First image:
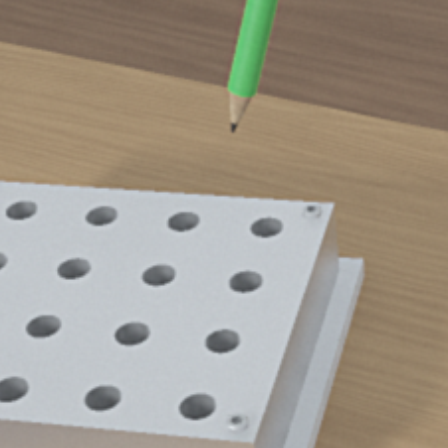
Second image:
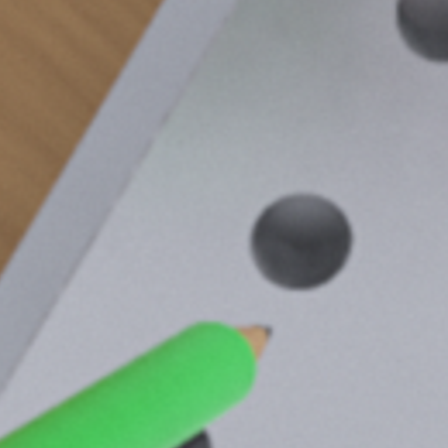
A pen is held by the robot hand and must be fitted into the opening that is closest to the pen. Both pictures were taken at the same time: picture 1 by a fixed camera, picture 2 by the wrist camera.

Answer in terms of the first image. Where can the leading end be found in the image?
x=232, y=131
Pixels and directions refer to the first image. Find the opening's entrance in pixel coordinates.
x=245, y=281
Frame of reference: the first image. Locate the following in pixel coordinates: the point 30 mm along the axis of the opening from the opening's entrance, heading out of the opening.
x=234, y=194
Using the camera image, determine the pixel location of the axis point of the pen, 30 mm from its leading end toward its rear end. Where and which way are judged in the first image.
x=256, y=25
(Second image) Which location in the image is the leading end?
x=268, y=330
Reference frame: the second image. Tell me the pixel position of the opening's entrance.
x=300, y=242
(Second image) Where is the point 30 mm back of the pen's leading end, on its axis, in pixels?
x=115, y=426
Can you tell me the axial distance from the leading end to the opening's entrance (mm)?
51.9 mm
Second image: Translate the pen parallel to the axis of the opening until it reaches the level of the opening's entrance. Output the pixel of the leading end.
x=292, y=204
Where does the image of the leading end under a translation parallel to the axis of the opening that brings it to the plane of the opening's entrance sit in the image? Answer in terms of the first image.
x=252, y=288
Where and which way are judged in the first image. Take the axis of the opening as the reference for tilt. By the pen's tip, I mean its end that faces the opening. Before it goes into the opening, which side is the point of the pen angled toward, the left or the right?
It's angled toward the left.
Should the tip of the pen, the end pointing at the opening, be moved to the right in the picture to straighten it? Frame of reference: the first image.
Yes
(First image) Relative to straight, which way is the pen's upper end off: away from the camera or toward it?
Its upper end is off away from the camera.
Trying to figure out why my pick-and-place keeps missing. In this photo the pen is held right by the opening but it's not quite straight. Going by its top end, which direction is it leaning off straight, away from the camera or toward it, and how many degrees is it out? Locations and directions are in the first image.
Away from the camera, 5°
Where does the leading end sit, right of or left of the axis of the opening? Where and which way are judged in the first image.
Right
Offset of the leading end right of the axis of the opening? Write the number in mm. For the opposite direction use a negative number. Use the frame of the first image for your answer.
1.7
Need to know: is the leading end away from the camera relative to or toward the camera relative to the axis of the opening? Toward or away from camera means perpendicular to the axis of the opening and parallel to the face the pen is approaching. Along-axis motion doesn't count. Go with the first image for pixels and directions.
Toward
